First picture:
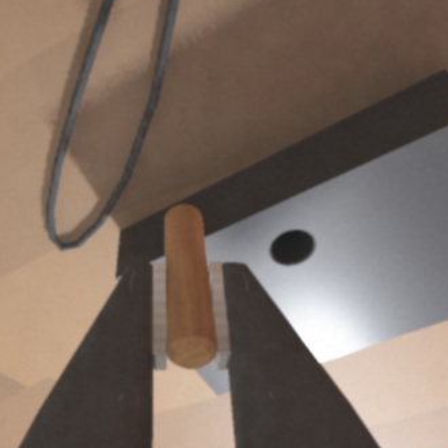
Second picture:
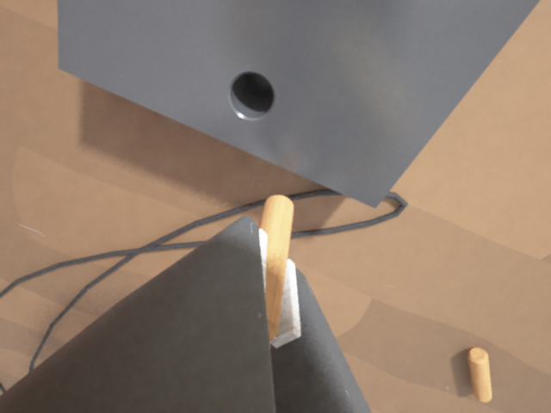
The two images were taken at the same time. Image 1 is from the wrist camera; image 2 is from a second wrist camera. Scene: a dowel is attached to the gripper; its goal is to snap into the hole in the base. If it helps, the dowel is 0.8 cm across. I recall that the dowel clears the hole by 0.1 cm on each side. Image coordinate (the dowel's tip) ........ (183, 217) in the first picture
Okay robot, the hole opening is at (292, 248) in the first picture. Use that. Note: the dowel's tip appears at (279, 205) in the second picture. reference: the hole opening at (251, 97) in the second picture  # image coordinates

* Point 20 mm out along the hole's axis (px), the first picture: (312, 308)
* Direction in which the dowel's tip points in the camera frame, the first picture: [0.00, -0.68, 0.73]
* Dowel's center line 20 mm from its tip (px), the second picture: (269, 257)
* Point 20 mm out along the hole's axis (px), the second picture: (230, 129)
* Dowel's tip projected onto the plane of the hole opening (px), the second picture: (280, 199)
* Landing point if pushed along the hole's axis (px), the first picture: (182, 209)
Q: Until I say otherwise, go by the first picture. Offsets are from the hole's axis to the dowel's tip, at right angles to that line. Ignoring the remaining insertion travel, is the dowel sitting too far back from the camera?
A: No.
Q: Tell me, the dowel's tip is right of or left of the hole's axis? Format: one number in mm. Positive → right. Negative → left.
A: -22.2
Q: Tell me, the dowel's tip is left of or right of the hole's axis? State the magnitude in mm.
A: Left, 22.2 mm
